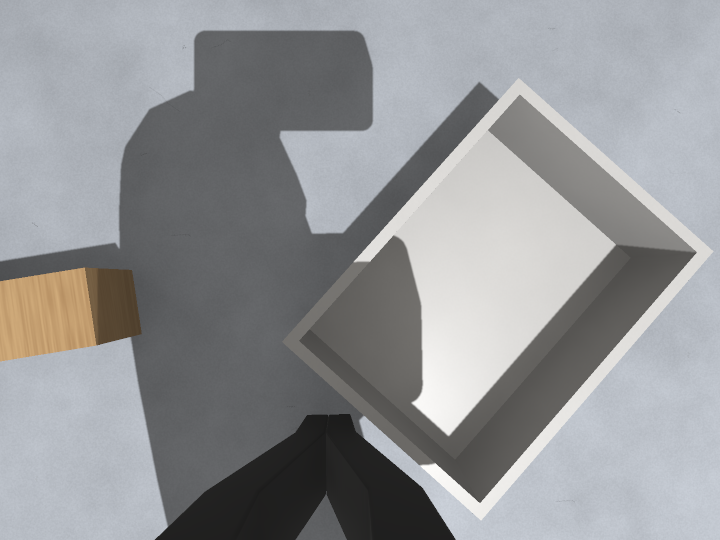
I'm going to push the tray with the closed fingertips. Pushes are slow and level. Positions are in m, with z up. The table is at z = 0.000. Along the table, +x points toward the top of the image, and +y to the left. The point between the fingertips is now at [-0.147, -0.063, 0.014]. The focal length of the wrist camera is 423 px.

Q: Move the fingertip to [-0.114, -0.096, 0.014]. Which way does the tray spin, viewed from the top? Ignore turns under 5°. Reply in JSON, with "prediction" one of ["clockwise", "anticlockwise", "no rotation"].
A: {"prediction": "no rotation"}

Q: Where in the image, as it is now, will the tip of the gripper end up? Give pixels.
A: [413, 355]
